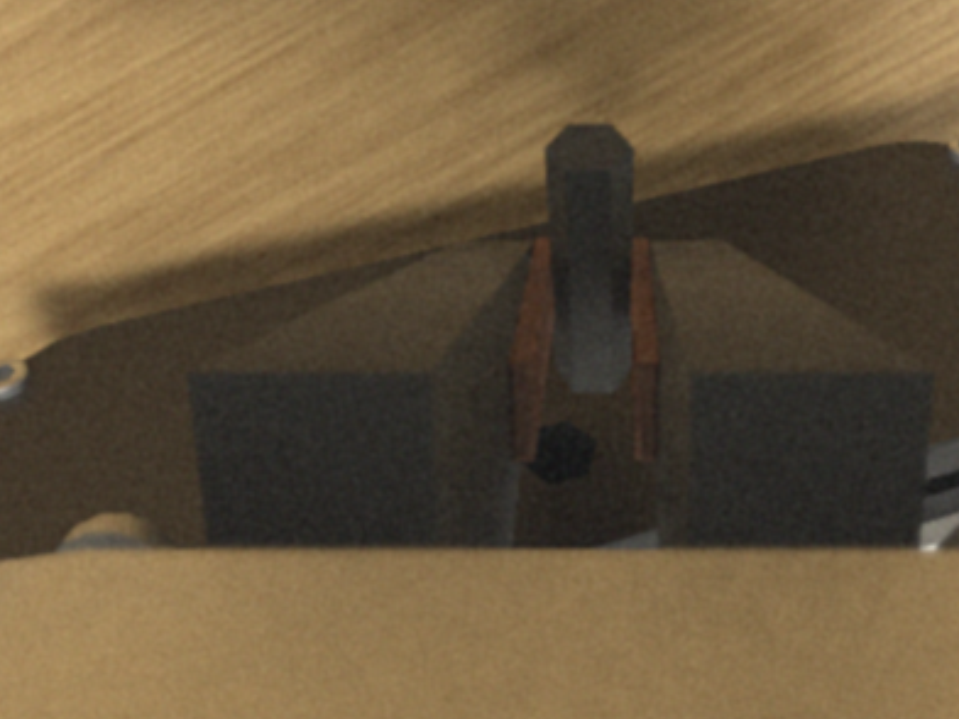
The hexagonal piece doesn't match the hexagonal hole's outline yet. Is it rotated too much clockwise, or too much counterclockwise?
It's rotated too much clockwise.
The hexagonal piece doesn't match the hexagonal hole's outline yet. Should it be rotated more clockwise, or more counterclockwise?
It should be rotated more counterclockwise.
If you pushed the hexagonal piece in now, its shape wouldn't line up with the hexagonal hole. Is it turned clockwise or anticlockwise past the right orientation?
It's turned clockwise past it.
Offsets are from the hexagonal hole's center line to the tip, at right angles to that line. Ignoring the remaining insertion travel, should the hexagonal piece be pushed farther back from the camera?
No.
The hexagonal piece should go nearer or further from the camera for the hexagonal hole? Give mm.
Nearer, 4.0 mm.
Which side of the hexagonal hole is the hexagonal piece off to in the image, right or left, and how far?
Right, 3.7 mm
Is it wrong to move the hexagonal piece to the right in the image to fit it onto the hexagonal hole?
Yes
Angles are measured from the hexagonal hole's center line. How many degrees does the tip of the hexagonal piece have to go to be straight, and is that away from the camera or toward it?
2°, away from the camera
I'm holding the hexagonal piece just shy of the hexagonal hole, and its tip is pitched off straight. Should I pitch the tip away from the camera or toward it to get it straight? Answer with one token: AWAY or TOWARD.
AWAY
